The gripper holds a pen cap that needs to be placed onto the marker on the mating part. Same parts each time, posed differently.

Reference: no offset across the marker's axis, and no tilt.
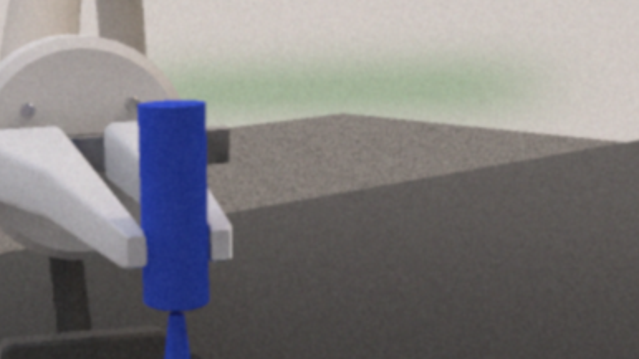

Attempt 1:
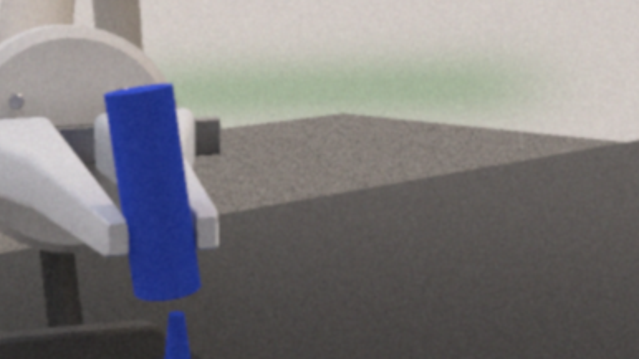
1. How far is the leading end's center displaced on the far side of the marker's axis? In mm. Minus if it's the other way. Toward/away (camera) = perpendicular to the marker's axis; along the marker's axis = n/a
-4.0

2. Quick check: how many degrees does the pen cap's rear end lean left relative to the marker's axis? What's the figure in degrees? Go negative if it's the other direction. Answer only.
7

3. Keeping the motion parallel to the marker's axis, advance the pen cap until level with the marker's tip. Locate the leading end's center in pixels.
(168, 320)

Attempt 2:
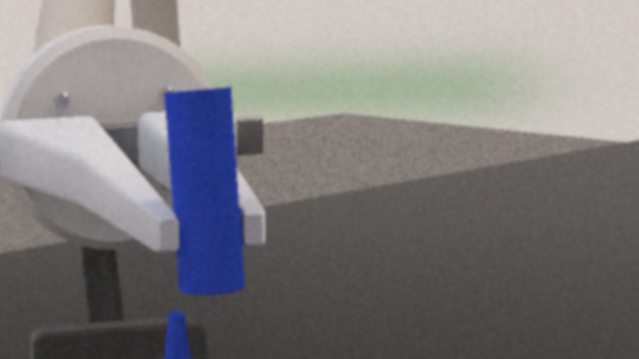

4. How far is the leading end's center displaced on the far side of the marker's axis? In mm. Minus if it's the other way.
1.6

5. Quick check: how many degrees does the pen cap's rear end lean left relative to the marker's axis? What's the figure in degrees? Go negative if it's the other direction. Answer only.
3

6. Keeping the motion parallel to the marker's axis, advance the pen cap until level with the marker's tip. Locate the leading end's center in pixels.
(212, 311)

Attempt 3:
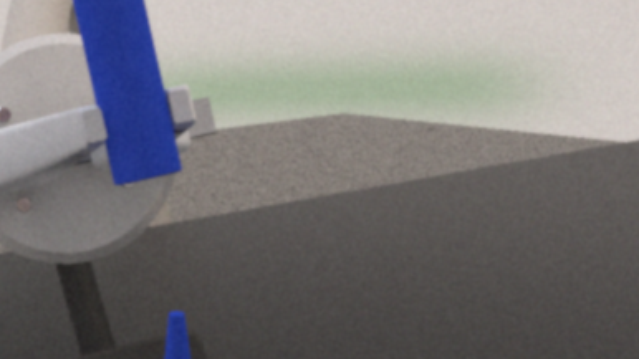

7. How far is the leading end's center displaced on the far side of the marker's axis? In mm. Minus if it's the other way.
-5.9

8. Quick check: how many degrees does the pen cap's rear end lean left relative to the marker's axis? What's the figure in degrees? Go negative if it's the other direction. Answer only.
11

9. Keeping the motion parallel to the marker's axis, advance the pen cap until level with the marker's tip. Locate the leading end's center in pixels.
(152, 324)

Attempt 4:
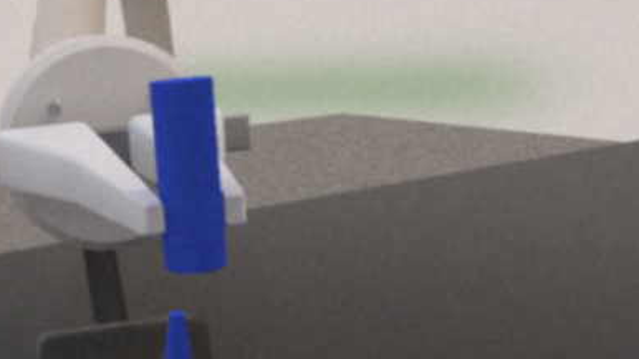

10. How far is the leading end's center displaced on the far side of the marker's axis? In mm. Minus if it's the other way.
13.3

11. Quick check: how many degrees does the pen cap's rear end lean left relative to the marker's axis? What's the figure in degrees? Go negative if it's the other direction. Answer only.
3

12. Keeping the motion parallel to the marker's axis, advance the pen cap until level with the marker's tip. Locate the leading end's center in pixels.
(196, 293)

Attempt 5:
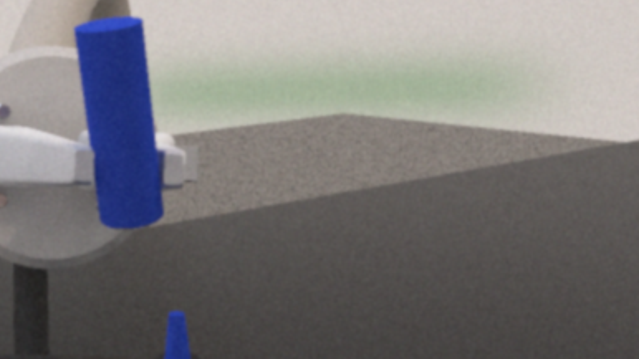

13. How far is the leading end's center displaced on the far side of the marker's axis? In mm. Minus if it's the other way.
5.9

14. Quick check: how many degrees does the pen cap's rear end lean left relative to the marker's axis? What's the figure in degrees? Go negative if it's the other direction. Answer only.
5

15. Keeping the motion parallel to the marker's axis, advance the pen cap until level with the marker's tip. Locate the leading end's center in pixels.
(134, 305)

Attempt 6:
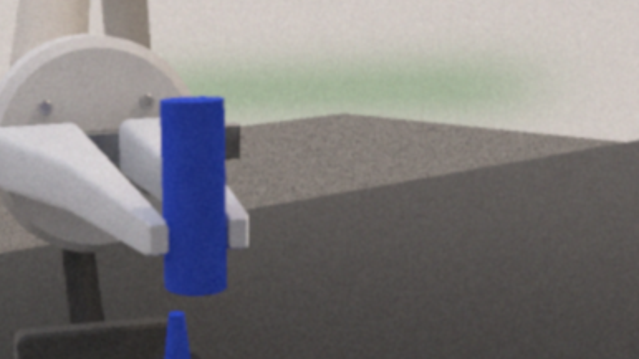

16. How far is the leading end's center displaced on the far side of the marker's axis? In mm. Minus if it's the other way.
11.0

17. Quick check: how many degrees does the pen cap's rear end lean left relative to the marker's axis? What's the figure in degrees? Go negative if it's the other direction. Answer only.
0

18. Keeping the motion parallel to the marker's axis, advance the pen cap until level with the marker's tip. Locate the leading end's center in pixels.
(195, 296)

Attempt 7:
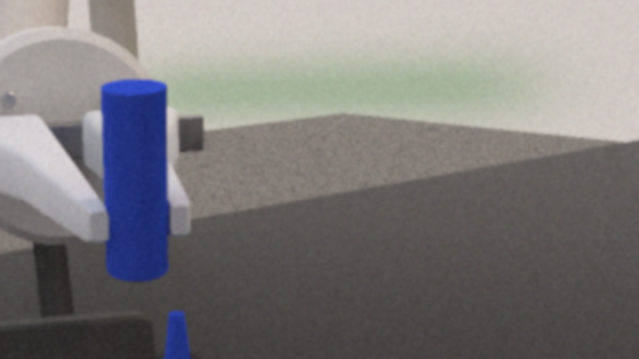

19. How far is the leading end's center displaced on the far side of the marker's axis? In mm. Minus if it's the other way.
11.5

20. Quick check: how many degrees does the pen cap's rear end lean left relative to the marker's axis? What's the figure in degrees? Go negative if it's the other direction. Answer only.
-1

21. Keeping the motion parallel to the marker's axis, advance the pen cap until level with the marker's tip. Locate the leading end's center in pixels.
(138, 296)
